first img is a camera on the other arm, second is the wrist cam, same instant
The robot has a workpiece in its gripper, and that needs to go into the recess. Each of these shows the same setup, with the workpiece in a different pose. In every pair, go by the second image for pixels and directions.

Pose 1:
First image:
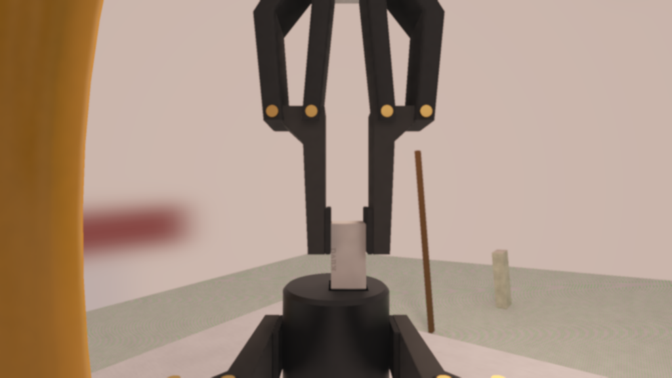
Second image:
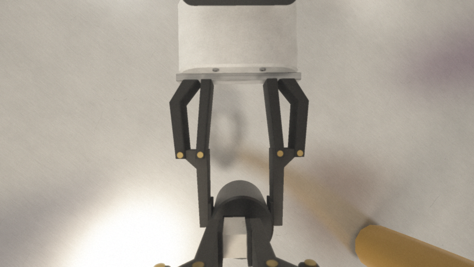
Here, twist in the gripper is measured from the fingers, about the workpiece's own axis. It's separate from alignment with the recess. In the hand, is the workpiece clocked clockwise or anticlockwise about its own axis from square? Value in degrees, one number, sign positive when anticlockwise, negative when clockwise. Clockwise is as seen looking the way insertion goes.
0.0

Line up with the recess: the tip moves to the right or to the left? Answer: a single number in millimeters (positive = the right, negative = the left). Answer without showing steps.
0.0

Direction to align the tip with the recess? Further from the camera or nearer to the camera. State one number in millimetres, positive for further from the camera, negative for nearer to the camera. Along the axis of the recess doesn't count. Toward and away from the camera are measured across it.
0.0

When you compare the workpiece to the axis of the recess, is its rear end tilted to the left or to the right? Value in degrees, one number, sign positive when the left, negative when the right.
0.0

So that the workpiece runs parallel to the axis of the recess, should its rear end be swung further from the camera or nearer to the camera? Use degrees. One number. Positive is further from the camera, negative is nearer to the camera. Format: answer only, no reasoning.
0.0
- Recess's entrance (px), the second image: (234, 226)

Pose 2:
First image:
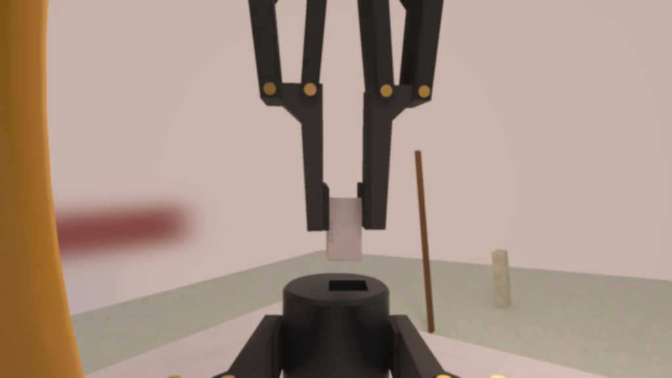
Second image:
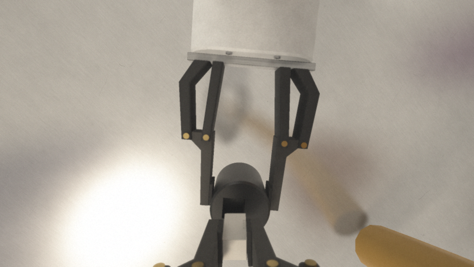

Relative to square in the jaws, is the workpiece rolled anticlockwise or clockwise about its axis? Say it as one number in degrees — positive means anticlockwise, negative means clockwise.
0.3

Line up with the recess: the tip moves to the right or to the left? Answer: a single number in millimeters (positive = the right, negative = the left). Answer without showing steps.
-1.6

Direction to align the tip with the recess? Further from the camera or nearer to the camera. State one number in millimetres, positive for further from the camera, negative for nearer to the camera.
-4.7

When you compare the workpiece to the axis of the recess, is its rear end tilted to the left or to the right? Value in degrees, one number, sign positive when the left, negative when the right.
0.8

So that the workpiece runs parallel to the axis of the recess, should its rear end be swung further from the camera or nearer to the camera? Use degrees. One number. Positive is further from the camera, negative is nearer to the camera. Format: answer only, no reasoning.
-6.1
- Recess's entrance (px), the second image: (233, 208)

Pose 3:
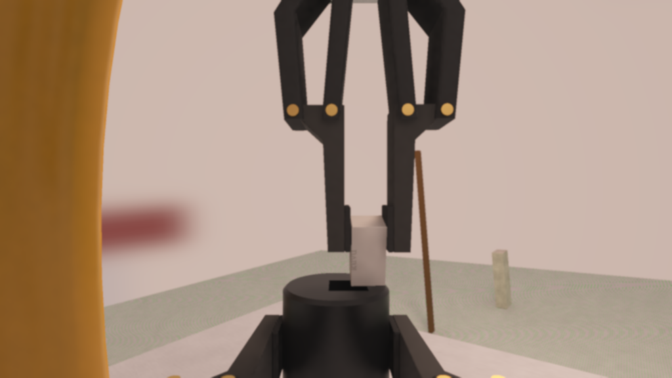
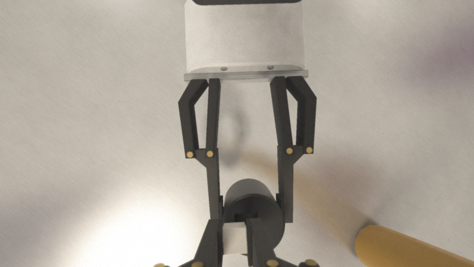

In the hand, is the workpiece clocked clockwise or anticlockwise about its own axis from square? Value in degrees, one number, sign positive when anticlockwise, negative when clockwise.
2.0

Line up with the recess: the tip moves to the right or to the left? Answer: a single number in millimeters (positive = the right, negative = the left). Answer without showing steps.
8.5

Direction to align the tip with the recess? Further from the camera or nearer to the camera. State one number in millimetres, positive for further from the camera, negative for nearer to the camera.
-4.5

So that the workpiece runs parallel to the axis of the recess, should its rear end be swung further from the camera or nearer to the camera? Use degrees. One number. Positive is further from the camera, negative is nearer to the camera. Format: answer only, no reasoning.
15.6
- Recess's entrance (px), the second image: (246, 224)
